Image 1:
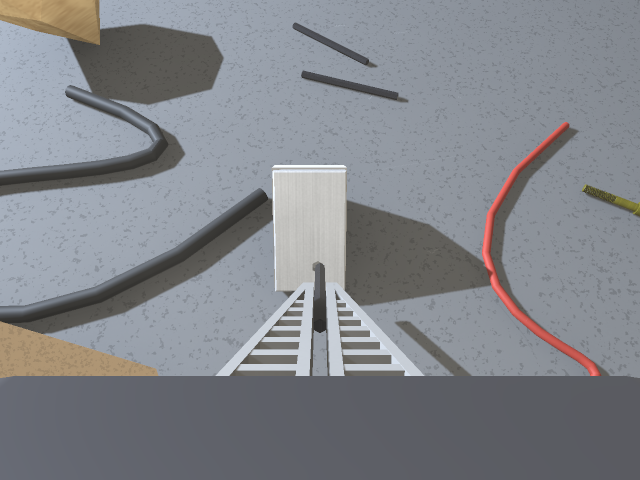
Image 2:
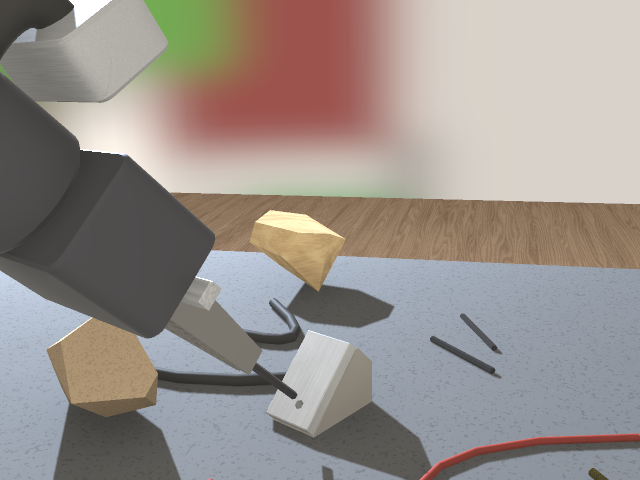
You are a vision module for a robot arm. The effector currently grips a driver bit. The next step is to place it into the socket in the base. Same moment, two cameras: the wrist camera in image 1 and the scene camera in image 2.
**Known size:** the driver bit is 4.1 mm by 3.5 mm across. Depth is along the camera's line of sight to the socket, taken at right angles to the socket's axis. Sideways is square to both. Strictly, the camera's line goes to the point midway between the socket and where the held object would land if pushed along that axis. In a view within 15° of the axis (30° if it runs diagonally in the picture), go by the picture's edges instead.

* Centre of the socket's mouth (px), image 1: (317, 267)
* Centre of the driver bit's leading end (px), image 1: (319, 267)
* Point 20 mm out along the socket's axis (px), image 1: (319, 282)
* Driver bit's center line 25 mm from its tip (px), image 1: (319, 288)
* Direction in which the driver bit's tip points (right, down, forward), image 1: [0.00, -0.22, 0.98]
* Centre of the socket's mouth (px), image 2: (299, 404)
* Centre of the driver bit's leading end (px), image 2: (294, 395)
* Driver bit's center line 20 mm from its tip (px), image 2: (271, 379)
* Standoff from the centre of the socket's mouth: 7.3 mm
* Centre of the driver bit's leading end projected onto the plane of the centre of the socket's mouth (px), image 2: (301, 401)
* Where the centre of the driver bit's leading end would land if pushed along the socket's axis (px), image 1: (319, 262)

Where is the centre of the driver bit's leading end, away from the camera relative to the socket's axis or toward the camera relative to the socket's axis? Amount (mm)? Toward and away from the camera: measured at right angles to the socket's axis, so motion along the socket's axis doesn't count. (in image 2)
Toward, 0.3 mm

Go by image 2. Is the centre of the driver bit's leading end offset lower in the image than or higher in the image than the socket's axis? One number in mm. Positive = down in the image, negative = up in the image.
-1.9

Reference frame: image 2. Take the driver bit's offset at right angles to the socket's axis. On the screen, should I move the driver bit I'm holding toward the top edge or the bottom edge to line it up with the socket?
bottom

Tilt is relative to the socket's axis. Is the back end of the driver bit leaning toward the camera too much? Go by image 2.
No

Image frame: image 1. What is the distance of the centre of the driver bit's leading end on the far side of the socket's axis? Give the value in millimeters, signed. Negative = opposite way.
-1.8
